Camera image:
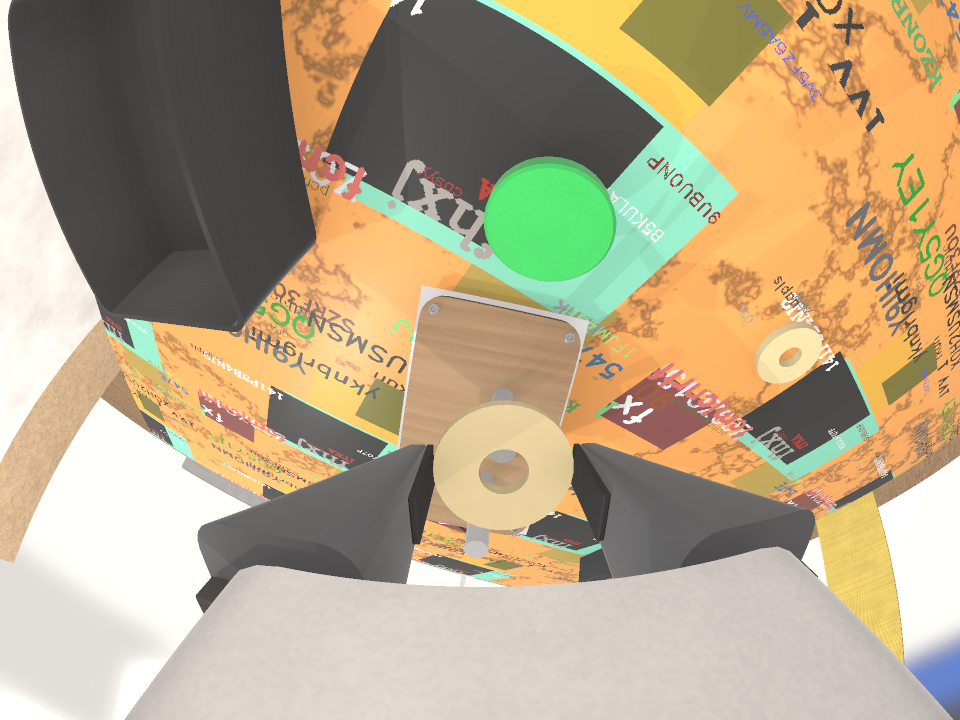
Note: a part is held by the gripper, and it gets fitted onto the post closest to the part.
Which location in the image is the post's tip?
[501, 450]

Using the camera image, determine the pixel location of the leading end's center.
[503, 465]

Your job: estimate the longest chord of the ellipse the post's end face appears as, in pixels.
28

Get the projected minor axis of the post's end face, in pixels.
25

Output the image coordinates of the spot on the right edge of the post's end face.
[516, 450]

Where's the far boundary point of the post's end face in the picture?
[501, 463]

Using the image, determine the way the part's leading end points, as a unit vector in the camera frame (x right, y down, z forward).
[0.00, -0.17, 0.98]

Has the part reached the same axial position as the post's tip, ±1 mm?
no

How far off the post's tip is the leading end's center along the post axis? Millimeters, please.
10.0 mm

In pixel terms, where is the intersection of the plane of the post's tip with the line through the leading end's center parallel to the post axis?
[503, 448]

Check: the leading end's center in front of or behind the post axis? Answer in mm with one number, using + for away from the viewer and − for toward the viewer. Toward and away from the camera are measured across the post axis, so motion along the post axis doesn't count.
-0.7

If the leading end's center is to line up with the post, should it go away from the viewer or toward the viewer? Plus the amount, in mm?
0.7 mm away

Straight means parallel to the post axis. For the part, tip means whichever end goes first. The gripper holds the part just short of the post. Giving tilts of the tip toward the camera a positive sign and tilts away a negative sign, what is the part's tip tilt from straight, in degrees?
-4°

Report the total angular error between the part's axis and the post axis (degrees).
5
